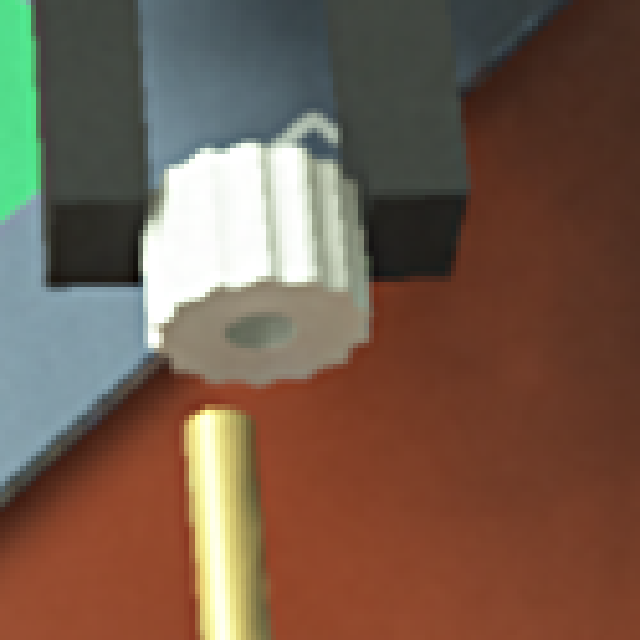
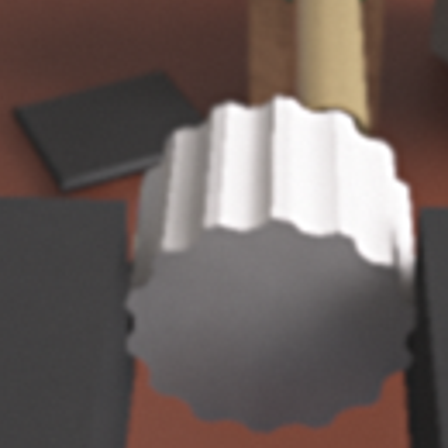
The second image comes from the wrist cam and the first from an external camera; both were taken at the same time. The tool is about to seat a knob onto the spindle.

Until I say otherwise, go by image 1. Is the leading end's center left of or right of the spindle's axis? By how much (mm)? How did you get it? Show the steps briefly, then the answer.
Leading end at (261, 331), spindle at (220, 427)
Gap along the axis ≈ 10.1 mm
Pushed straight on, it lands at (269, 425)
Its miss has a component of 48.6 px right
Scale that way ≈ 10.64 px/mm
Offset = 48.6 / 10.64 = 4.6 mm
=> right, 4.6 mm
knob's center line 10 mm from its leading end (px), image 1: (253, 242)
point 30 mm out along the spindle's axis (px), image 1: (199, 157)
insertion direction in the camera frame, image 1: [0.04, 0.82, -0.57]
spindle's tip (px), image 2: (329, 138)
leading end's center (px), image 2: (273, 209)
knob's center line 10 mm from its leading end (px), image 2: (271, 292)
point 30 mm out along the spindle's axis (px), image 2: (335, 388)
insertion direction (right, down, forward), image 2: [0.03, -0.48, 0.87]
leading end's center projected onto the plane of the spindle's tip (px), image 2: (275, 136)
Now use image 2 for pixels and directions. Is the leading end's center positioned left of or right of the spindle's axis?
left
